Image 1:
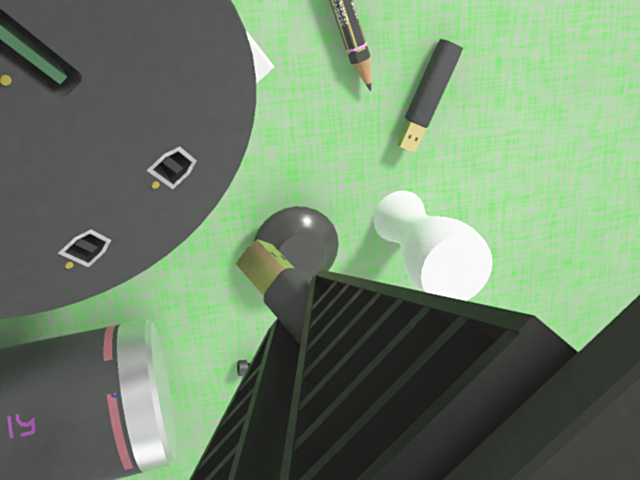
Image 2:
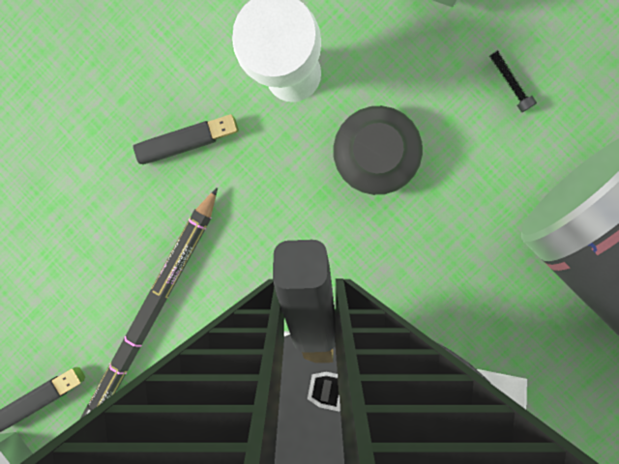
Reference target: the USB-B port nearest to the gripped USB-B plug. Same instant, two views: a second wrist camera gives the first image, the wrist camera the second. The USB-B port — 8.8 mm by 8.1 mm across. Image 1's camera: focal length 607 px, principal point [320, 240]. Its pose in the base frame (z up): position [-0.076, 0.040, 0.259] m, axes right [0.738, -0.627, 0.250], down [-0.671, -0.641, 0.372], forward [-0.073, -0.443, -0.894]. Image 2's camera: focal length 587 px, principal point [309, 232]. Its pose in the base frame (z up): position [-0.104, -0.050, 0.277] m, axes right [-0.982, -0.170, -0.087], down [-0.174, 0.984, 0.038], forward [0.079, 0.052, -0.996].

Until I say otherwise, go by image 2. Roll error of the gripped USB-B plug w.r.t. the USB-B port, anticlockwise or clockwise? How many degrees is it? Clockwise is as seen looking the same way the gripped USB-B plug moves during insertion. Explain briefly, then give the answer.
Across its tip, its midline runs from [303, 347] to [332, 347]
Matched to the USB-B port, that would run from [304, 345] to [332, 350]
So it's rolled about 11° anticlockwise
Final answer: anticlockwise, 11°

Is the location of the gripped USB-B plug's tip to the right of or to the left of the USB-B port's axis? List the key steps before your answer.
Tip at [318, 347], USB-B port at [326, 390]
Gap along the axis ≈ 37.5 mm
Pushed straight in, it lands at [314, 383]
Its miss has a component of 11.3 px to the left
Scale that way ≈ 3.26 px/mm
Offset = 11.3 / 3.26 = 3.5 mm
Final answer: left

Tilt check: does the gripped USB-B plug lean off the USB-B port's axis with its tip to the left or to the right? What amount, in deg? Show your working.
Tip at [318, 347]
30 mm back along its center line: [308, 303]
If it were straight, that would be at [322, 304]
The difference has a component of 14.0 px to the left
At about 4.86 px/mm, that's 14.0 / 4.86 = 2.9 mm
Its back end leans asin(2.9 / 30) = 6° that way, so its tip points to the right
Final answer: right, 6°

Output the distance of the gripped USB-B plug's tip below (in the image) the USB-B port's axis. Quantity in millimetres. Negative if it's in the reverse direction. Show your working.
Tip at [318, 347], USB-B port at [326, 390]
Gap along the axis ≈ 37.5 mm
Pushed straight in, it lands at [314, 383]
Its miss has a component of 6.7 px toward the top of the picture
Scale that way ≈ 3.28 px/mm
Offset = 6.7 / 3.28 = 2.0 mm
Final answer: -2.0

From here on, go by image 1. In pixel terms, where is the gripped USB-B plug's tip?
[255, 253]

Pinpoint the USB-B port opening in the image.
[174, 166]

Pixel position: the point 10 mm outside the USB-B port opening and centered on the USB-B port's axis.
[190, 189]

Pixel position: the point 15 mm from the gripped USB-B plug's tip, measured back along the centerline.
[292, 295]

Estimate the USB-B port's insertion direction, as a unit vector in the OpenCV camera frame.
[-0.53, -0.65, 0.54]

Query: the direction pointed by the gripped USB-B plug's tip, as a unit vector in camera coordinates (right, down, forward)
[-0.60, -0.58, 0.55]

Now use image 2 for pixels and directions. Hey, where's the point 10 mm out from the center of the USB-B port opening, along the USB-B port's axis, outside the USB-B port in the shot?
[327, 382]

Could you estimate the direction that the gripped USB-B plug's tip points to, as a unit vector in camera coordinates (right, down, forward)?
[0.08, 0.48, 0.88]

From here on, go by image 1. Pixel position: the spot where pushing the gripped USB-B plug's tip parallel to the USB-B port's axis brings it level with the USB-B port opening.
[187, 159]
